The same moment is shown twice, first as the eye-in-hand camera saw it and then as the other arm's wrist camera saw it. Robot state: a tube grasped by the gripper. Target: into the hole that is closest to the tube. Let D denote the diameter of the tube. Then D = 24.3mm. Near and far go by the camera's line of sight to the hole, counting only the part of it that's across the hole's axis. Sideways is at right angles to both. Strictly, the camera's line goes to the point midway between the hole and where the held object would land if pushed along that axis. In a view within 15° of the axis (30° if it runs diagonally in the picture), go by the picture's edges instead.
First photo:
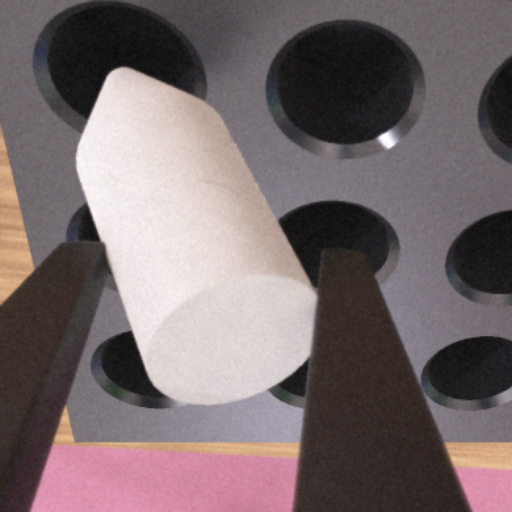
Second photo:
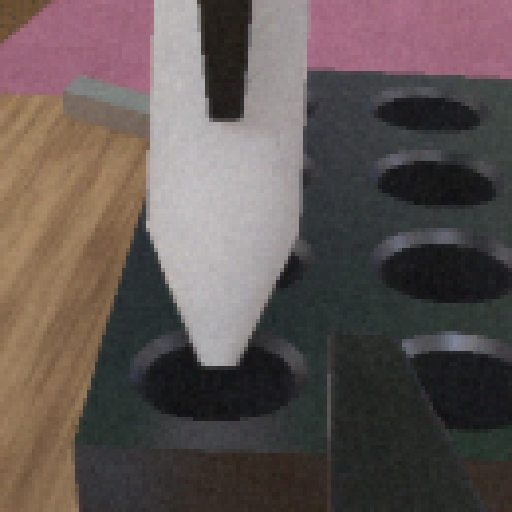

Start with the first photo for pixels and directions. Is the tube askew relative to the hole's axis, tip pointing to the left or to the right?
left
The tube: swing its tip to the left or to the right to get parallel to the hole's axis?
right
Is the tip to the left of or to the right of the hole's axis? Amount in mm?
0.4 mm right
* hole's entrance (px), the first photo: (121, 79)
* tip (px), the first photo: (123, 83)
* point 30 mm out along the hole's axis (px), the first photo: (95, 185)
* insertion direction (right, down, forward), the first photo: [-0.10, -0.72, 0.69]
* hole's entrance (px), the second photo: (218, 370)
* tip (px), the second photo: (218, 363)
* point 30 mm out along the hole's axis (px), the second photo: (217, 203)
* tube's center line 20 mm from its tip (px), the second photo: (222, 240)
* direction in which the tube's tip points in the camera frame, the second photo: [-0.05, 0.97, 0.25]
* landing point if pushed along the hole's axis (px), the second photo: (219, 369)
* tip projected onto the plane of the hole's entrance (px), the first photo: (124, 79)
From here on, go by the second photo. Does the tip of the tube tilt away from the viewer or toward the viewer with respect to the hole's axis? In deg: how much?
20 degrees toward
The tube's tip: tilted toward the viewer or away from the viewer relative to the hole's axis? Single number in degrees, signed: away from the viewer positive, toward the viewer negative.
-20
